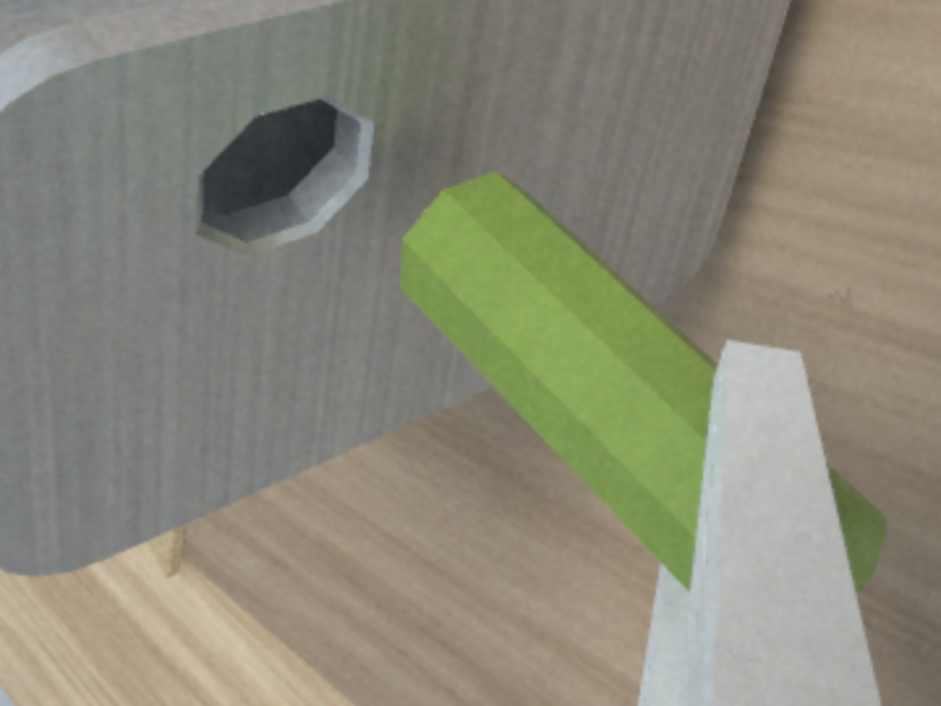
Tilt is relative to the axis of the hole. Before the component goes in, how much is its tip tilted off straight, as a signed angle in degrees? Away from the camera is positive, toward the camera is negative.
+5°

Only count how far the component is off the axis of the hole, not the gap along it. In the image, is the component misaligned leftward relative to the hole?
No

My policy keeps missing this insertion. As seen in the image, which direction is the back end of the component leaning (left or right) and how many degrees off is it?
Right, 4 degrees

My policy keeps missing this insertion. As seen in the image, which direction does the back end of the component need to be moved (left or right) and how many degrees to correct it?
Left, 4 degrees

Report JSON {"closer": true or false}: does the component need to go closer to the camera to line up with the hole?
{"closer": true}
